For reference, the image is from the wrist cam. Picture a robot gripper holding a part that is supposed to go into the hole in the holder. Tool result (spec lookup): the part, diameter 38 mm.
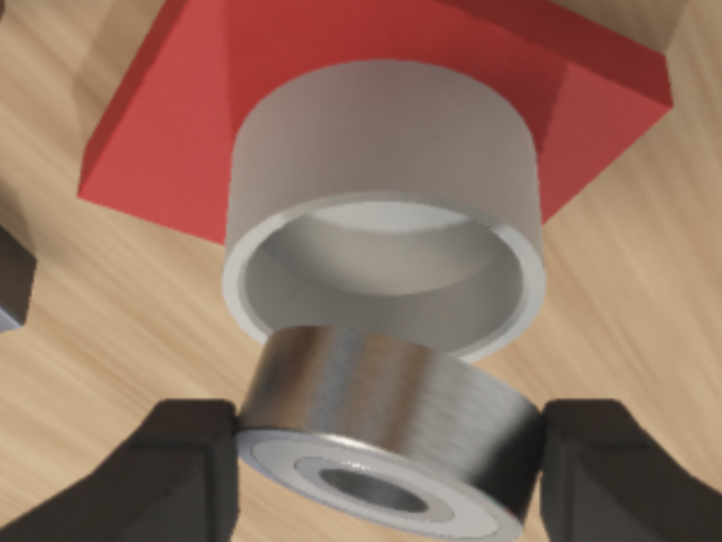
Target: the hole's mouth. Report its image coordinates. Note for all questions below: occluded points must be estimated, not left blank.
[383, 294]

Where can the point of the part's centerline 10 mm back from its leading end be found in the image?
[381, 466]

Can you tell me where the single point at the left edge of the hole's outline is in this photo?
[244, 294]

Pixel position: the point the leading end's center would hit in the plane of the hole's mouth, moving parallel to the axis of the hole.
[404, 270]

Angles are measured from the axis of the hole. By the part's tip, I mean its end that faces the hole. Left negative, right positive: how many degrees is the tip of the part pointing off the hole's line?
17.6°

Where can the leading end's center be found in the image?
[405, 393]

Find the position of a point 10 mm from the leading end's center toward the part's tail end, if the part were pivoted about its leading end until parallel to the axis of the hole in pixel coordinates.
[406, 464]

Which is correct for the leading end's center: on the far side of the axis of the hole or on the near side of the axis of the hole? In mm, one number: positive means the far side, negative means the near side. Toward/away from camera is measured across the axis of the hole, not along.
-5.5

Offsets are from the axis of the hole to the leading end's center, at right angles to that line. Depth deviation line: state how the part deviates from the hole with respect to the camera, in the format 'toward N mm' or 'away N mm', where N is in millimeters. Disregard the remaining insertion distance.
toward 5.5 mm

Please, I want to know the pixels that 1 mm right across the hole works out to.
7.2

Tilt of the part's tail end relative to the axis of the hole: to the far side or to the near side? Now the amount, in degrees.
11.7° to the far side

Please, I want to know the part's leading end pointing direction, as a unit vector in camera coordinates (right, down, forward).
[0.30, -0.90, 0.32]

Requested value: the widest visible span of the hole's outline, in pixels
280

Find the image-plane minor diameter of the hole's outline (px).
160
